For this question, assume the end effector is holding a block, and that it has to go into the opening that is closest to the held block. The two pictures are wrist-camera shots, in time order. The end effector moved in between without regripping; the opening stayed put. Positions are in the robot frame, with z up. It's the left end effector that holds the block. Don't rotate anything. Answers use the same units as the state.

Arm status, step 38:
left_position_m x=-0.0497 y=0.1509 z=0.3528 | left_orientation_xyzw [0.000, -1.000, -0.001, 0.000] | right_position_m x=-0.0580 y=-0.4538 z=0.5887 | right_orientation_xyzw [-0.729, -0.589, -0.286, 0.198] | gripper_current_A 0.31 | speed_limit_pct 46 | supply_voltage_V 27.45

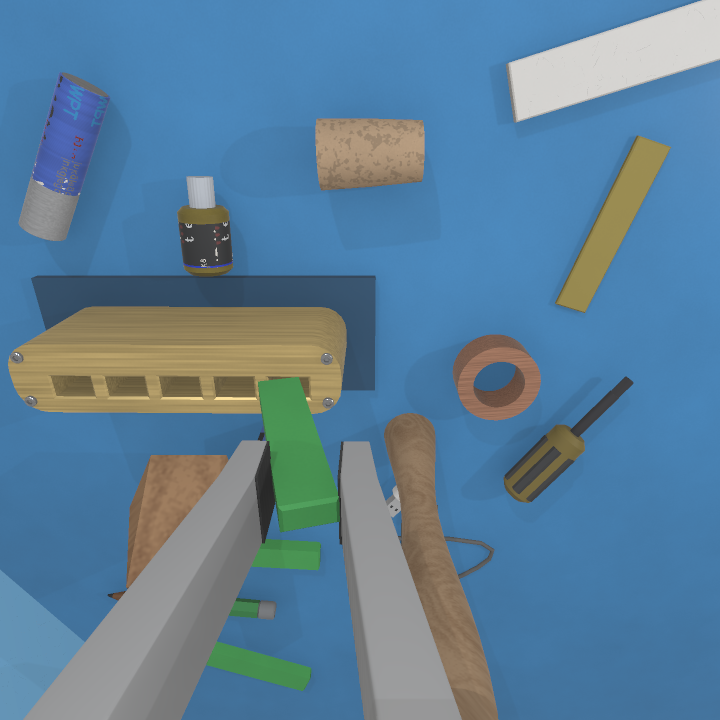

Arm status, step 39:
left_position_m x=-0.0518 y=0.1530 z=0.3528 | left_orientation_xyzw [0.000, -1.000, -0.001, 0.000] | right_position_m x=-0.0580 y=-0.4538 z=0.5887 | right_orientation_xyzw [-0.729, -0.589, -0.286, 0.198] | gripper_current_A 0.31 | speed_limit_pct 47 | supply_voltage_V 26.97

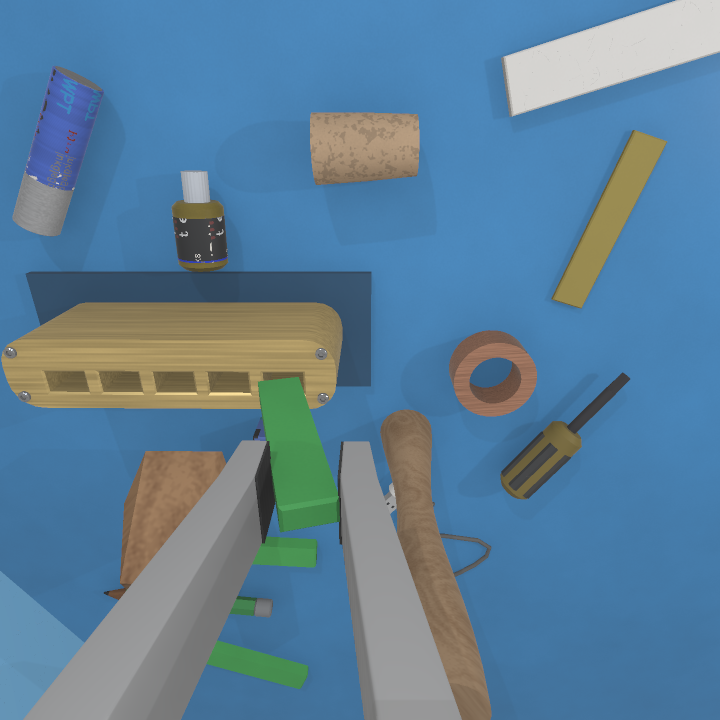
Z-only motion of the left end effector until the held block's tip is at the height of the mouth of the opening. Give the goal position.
x=-0.0518 y=0.1530 z=0.3393
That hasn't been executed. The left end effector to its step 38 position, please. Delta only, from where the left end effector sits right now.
x=0.0021 y=-0.0021 z=0.0000
